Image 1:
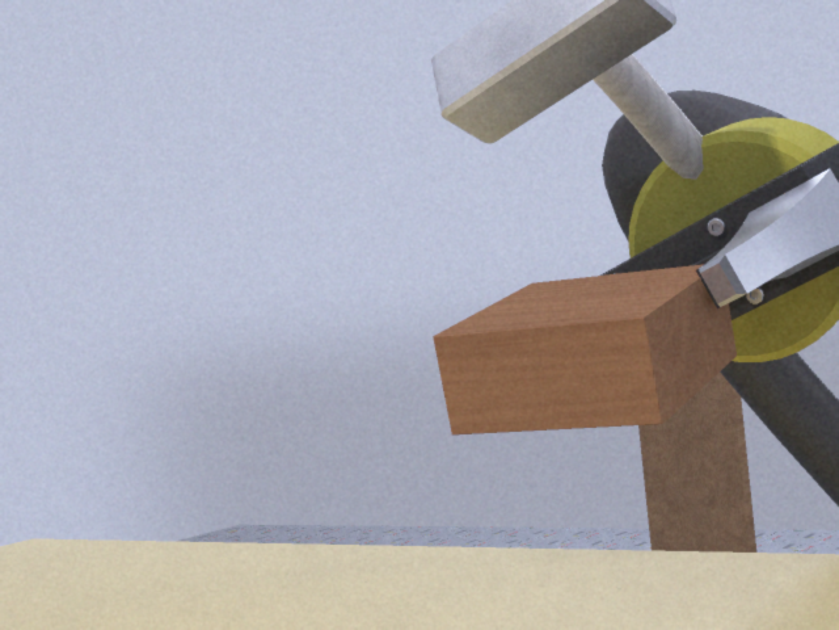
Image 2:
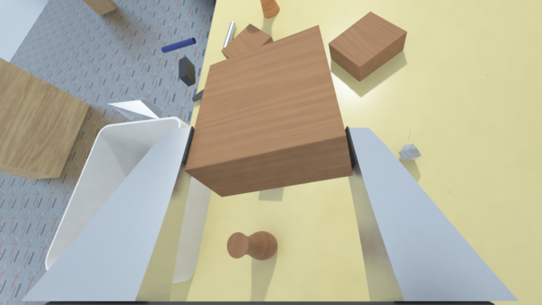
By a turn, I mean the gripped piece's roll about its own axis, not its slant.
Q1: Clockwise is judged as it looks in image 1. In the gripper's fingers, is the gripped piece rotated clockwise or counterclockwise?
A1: clockwise
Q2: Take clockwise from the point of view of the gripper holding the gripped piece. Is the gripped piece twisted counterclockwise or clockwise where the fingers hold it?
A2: counterclockwise
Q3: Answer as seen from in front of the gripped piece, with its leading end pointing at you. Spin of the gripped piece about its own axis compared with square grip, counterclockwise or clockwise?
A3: clockwise
